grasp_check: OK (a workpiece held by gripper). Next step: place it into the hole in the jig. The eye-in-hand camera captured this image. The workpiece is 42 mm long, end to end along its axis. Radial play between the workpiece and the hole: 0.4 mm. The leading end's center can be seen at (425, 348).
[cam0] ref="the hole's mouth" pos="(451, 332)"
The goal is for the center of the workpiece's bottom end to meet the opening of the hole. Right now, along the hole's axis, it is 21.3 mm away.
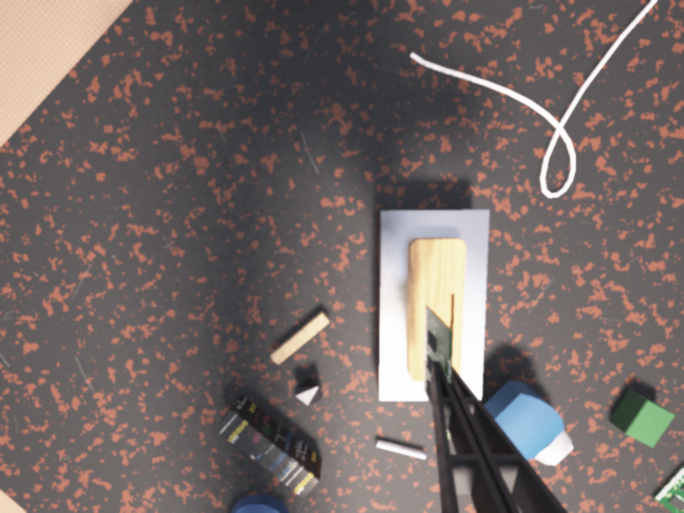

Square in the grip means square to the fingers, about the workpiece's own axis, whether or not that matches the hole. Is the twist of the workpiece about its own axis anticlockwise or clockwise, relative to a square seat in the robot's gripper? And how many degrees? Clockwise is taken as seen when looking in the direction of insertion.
0.0 degrees

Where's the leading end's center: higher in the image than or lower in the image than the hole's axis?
Lower

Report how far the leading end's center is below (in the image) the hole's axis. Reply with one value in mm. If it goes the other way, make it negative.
1.6

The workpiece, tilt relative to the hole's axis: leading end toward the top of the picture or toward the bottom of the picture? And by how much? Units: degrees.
0.0 degrees
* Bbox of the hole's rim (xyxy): [448, 293, 454, 370]
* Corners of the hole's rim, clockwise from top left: (451, 293), (454, 293), (452, 370), (448, 370)
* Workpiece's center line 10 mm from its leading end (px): (430, 355)
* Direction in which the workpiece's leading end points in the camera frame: [0.01, -0.11, 0.99]
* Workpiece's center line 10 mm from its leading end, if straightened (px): (430, 355)
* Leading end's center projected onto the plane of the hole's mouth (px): (417, 334)
